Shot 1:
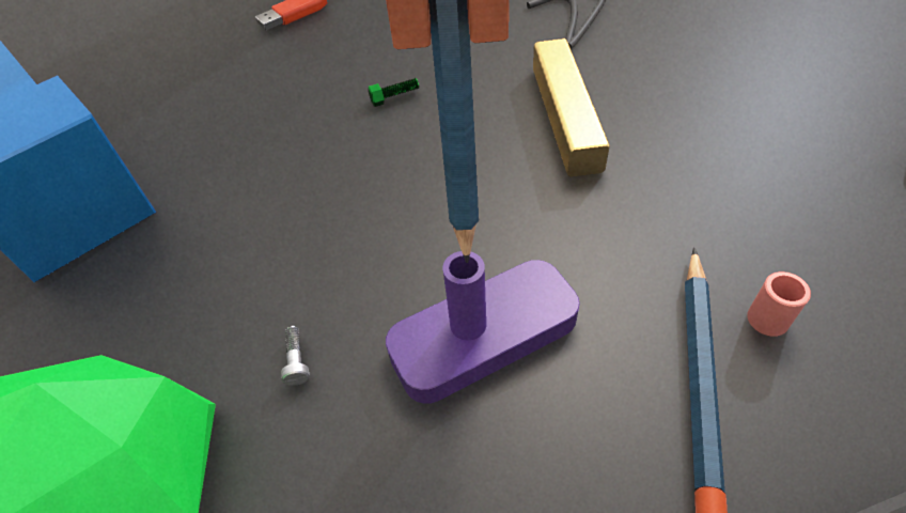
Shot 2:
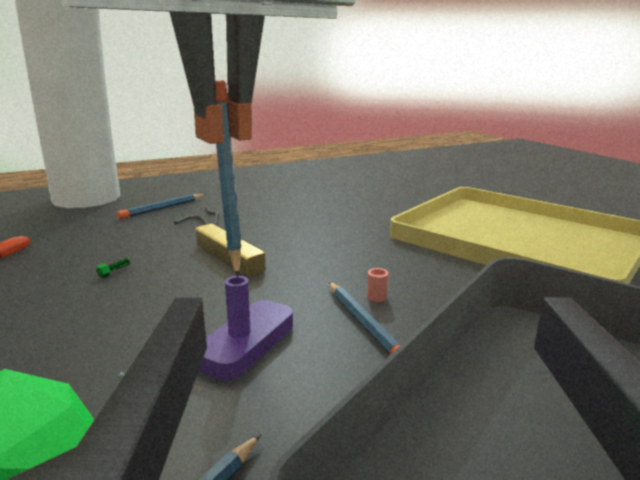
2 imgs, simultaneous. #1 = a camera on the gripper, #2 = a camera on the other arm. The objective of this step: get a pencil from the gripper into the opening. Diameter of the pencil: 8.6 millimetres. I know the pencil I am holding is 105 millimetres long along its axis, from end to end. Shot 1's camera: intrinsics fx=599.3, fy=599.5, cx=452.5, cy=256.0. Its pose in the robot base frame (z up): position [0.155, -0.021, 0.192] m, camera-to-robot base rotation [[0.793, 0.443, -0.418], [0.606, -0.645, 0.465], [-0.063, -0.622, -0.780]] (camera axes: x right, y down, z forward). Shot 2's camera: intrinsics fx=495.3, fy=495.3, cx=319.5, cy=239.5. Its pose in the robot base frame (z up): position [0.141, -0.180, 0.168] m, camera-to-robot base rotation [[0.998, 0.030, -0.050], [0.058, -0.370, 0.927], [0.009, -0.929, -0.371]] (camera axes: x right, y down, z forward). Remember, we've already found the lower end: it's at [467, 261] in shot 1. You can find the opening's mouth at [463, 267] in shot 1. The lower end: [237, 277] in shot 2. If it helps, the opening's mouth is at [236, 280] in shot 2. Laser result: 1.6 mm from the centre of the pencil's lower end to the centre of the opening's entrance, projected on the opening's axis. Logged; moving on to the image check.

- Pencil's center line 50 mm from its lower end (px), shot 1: [456, 124]
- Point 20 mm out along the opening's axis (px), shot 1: [460, 224]
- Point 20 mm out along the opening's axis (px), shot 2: [234, 247]
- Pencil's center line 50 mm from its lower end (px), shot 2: [228, 189]
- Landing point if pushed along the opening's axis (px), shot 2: [237, 279]
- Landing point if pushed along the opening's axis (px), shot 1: [467, 265]

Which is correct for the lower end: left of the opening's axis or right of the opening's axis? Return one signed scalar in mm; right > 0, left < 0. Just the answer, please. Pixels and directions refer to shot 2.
+0.8

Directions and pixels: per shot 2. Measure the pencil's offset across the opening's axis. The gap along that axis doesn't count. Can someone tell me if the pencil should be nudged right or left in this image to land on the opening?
It should be nudged left.

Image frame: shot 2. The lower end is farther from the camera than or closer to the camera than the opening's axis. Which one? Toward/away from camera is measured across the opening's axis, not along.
Farther

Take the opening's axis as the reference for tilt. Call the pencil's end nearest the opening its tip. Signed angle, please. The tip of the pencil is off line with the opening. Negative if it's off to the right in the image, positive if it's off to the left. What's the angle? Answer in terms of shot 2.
-2°

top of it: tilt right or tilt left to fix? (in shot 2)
right

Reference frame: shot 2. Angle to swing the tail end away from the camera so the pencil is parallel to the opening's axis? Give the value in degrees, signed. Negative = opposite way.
-5

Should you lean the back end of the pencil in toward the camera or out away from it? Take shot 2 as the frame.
toward
